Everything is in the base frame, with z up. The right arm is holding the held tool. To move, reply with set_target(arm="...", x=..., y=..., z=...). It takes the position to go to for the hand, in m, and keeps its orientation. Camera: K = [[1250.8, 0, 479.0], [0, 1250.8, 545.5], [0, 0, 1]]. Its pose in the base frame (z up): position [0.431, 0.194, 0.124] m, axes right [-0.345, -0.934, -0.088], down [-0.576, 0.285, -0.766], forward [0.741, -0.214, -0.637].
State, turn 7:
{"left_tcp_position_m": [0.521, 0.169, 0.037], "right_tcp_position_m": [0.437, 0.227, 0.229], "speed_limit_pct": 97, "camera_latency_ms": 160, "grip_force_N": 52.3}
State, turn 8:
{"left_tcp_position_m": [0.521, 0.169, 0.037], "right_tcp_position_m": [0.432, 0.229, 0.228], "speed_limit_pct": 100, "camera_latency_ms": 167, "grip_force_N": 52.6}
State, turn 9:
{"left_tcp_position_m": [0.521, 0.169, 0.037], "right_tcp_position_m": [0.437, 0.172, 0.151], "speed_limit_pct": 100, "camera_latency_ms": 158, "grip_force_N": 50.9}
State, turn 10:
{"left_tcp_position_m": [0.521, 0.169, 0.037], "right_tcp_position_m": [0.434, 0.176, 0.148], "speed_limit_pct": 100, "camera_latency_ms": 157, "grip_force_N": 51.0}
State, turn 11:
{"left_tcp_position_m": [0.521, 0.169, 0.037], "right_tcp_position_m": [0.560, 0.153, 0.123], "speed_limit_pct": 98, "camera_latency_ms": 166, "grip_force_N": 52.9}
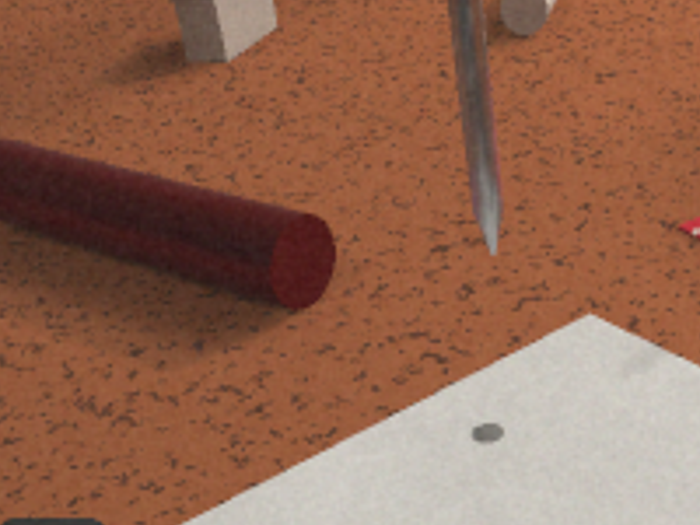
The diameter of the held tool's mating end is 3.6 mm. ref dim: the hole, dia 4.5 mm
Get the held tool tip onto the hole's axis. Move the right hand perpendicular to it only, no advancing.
set_target(arm="right", x=0.565, y=0.154, z=0.123)
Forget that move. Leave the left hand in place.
set_target(arm="left", x=0.521, y=0.169, z=0.037)
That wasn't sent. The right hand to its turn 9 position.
set_target(arm="right", x=0.437, y=0.172, z=0.151)
